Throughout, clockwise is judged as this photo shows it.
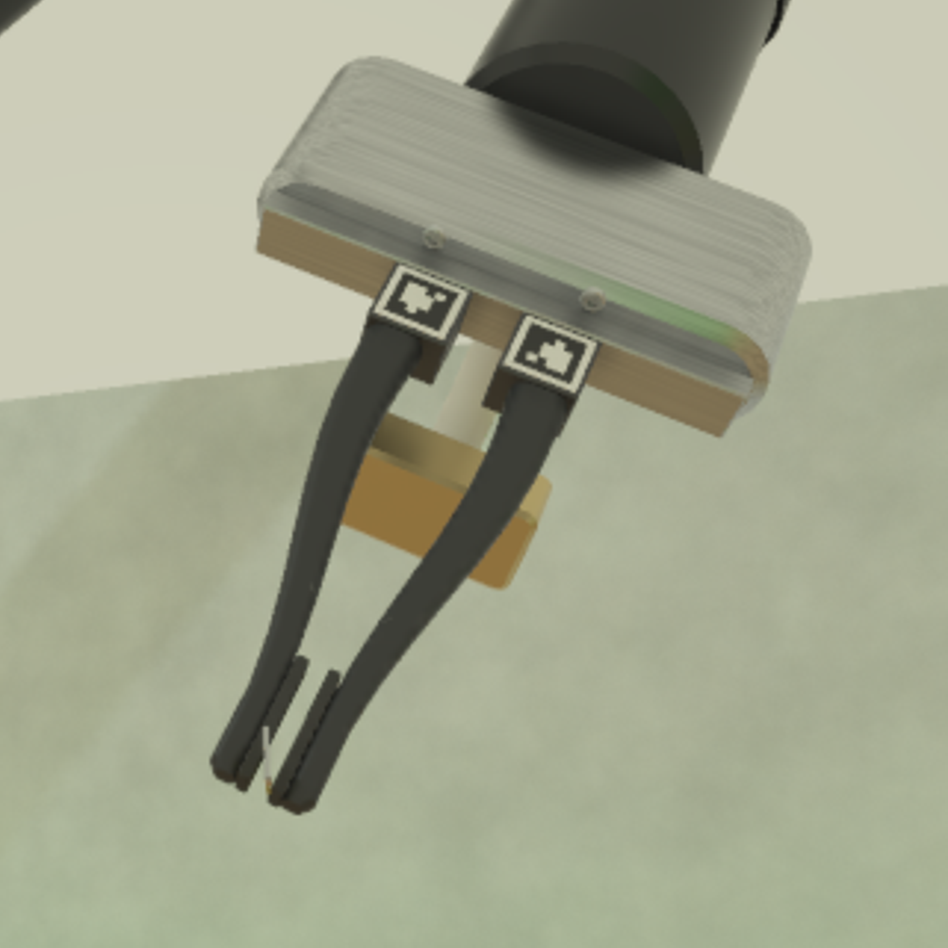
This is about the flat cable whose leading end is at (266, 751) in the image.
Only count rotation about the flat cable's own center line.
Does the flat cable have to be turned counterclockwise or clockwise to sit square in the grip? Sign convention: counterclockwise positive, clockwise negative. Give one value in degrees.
-27
